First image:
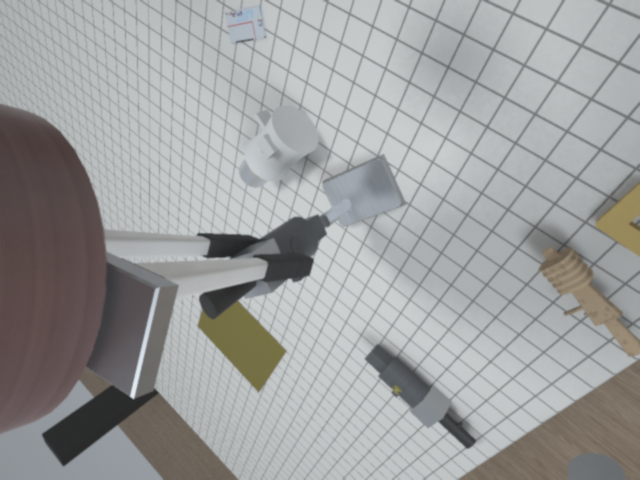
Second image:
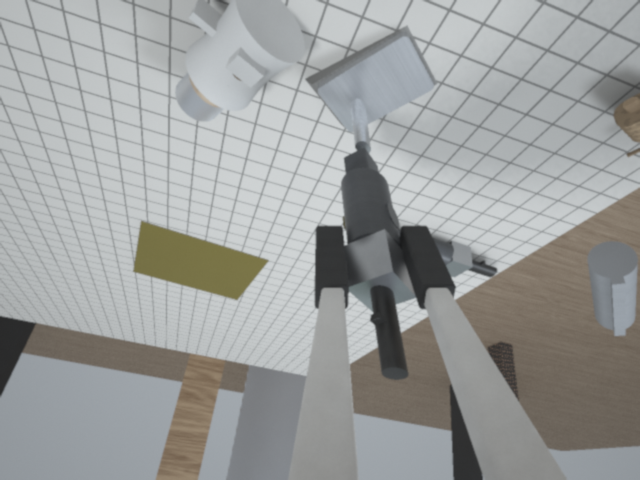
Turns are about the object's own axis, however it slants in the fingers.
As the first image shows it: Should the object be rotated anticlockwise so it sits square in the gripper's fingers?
no

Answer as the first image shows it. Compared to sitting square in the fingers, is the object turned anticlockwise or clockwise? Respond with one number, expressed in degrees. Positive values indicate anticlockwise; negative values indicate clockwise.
+31.9

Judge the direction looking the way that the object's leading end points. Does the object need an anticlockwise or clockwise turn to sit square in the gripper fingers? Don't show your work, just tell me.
clockwise

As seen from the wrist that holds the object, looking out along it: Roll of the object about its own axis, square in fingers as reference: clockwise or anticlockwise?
anticlockwise
